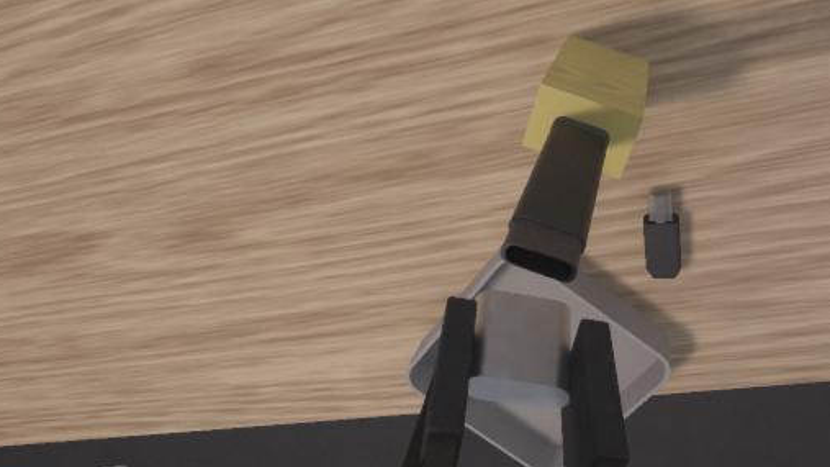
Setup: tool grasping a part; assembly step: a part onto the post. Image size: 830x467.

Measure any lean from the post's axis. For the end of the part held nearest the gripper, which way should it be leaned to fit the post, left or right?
left

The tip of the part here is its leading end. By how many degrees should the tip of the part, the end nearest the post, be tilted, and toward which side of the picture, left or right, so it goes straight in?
11° to the right

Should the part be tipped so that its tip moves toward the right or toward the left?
Its tip should move toward the right.

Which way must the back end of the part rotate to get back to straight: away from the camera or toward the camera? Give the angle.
Toward the camera, 16°

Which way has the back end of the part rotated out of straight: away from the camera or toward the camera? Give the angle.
Away from the camera, 16°

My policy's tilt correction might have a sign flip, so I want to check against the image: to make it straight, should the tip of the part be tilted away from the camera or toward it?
The tip should be tilted away from the camera.

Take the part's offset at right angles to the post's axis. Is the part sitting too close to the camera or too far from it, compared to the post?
Too far

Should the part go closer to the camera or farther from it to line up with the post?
Closer

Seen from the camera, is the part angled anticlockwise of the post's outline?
Yes

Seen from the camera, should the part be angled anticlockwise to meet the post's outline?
No
